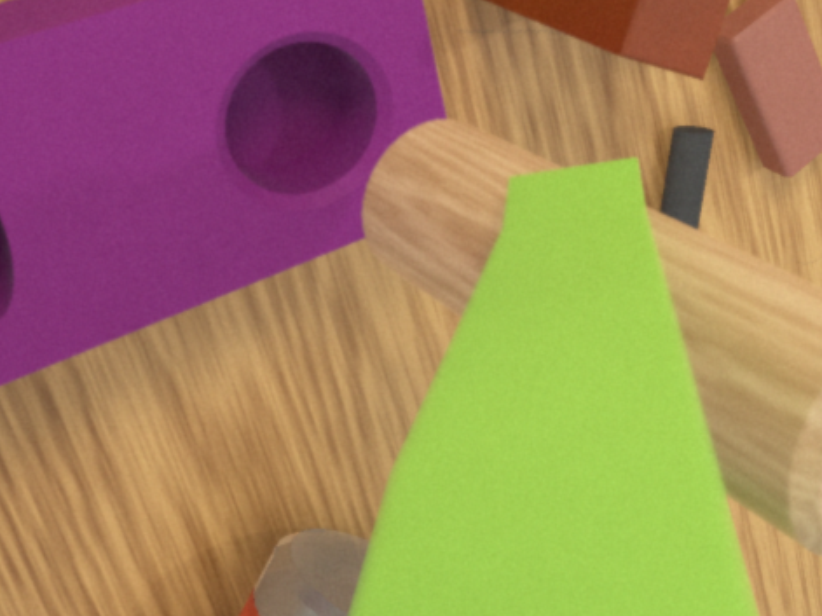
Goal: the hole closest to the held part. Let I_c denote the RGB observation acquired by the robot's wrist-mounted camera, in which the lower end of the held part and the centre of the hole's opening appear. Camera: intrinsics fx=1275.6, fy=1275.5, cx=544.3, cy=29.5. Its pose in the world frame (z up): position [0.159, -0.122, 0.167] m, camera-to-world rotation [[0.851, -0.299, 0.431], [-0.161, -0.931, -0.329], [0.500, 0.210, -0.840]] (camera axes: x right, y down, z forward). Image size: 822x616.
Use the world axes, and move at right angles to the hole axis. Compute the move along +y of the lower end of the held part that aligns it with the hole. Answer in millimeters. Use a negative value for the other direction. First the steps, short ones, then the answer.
Move right ≈ -10.3 mm, along [0.98, -0.19, 0.00]
Move down in the image ≈ -6.7 mm, along [-0.19, -0.98, 0.00]
y: -10.3 × -0.19 + -6.7 × -0.98 = 8.5 mm
Answer: 8.5
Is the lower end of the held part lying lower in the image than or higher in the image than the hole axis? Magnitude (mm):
Lower, 6.7 mm
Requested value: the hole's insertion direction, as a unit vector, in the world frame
[0.00, 0.00, -1.00]
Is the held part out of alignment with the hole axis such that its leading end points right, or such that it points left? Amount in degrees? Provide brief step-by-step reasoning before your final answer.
Leading end at (425, 193)
50 mm back along its center line: (660, 325)
If it were straight, that would be at (612, 334)
The difference has a component of 52.3 px right
At about 7.54 px/mm, that's 52.3 / 7.54 = 6.9 mm
Its back end leans asin(6.9 / 50) = 8° that way, so its leading end points left
Answer: Left, 8°
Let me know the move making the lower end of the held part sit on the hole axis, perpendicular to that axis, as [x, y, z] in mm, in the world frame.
[-8.8, 8.5, 0.0]
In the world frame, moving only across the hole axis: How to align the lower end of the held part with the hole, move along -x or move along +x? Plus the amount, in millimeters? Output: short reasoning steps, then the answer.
Move right ≈ -10.3 mm, along [0.98, -0.19, 0.00]
Move down in the image ≈ -6.7 mm, along [-0.19, -0.98, 0.00]
x: -10.3 × 0.98 + -6.7 × -0.19 = -8.8 mm
Answer: -x, 8.8 mm
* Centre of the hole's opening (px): (307, 122)
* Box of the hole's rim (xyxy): [229, 44, 381, 198]
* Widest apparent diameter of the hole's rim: 162 px
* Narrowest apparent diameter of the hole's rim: 144 px
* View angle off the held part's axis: 39°
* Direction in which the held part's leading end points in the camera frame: [-0.62, -0.21, 0.76]
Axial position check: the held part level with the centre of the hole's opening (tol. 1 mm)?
No
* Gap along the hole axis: 20.8 mm
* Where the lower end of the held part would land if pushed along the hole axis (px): (371, 152)
